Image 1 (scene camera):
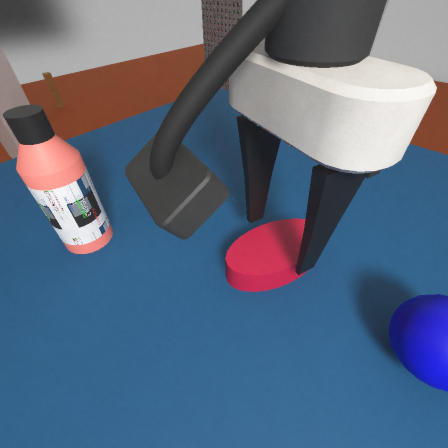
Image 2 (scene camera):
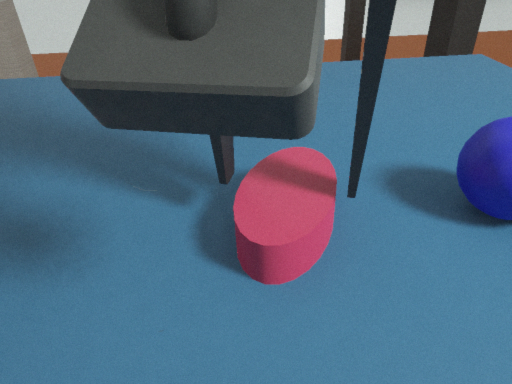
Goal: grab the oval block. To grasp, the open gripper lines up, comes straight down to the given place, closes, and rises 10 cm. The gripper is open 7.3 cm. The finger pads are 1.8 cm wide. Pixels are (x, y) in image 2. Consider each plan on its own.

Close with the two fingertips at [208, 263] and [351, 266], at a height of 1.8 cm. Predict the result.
It slips out as the fingers close.

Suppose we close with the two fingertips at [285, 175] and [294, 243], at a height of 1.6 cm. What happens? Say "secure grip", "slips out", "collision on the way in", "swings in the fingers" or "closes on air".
collision on the way in

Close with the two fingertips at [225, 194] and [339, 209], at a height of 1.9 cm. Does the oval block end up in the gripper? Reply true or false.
true
